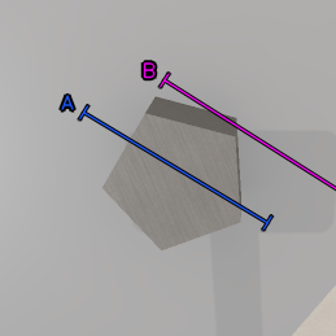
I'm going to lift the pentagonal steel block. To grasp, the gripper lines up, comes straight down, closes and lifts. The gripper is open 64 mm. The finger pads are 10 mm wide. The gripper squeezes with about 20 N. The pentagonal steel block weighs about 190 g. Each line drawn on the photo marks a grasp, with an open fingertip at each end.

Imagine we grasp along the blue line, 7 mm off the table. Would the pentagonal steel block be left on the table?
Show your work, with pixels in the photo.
Open fingertips: (83, 112) and (267, 222)
Way in: clear.
The fingers overlap it by 15 mm from their tips.
Width at the pads: 38 mm
Once gripped, the pads press on it head-on.
Weight: about 190 g
Center of mass: (180, 171), 2 mm horizontally from the middle of where it's gripped
The pads can hold that.
Answer: No
